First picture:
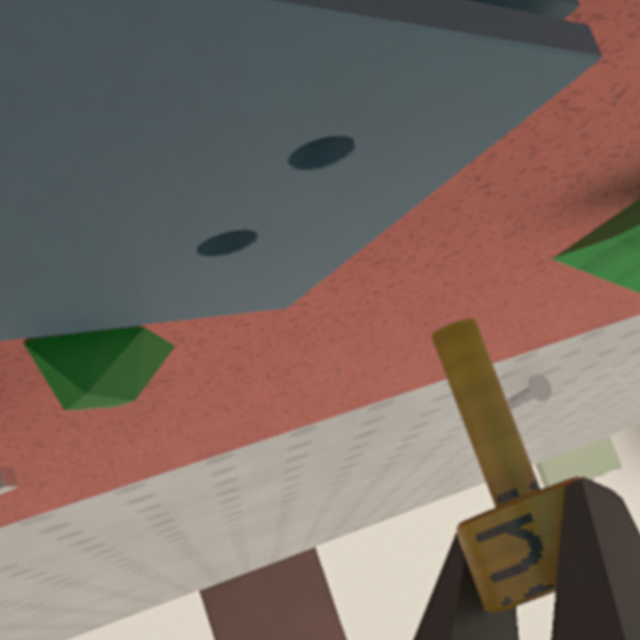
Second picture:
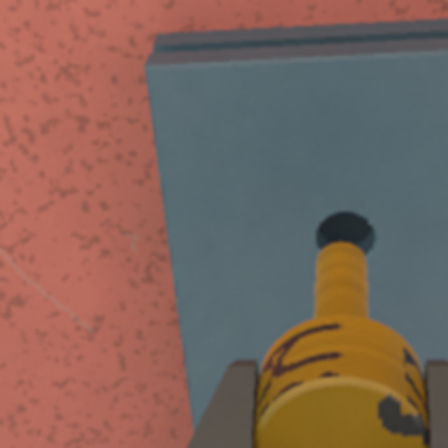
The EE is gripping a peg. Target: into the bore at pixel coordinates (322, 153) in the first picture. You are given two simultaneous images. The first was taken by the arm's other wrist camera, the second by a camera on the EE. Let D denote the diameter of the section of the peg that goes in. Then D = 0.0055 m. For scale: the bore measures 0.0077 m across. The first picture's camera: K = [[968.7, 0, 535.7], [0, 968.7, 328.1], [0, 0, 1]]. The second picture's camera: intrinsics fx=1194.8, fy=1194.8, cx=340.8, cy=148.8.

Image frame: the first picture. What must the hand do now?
Move the peg 6.9 mm to the left and 6.5 mm toward the viewer. Then push it straight in.
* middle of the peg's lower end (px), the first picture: (453, 327)
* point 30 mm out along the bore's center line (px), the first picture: (414, 404)
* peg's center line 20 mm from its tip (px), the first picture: (516, 492)
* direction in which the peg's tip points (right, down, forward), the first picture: [-0.36, -0.91, 0.18]
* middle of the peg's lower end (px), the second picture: (341, 264)
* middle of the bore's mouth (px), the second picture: (345, 238)
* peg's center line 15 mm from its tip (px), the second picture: (341, 344)
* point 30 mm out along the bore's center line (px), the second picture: (346, 378)
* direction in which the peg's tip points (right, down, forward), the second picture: [0.00, -0.43, 0.90]
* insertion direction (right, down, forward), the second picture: [0.00, -0.43, 0.90]
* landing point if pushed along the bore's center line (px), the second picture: (341, 172)
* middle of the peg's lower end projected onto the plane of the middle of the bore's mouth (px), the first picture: (387, 155)
